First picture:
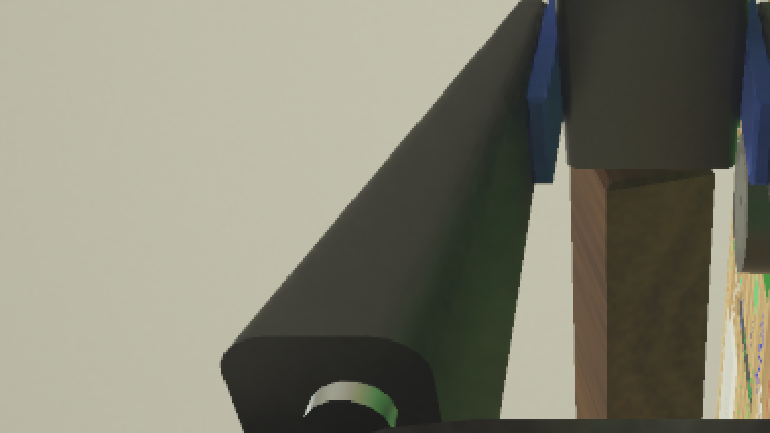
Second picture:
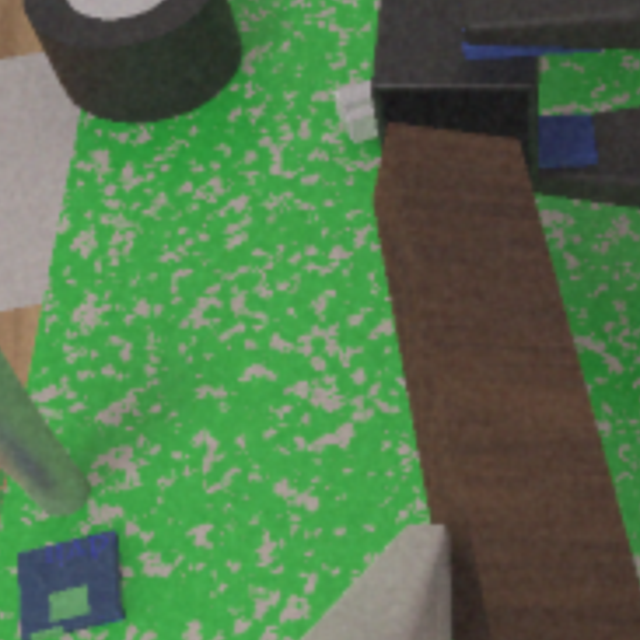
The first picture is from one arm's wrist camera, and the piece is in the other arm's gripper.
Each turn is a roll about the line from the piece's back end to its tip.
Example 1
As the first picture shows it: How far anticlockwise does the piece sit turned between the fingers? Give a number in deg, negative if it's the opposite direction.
18
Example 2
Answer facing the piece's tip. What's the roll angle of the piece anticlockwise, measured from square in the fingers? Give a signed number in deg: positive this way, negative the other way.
18
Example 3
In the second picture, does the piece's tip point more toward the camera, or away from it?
Away
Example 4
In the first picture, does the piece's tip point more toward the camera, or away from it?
Toward
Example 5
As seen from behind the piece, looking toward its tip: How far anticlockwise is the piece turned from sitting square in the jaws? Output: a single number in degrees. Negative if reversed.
-18
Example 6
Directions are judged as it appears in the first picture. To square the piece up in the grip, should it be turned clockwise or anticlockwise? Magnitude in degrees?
18° clockwise
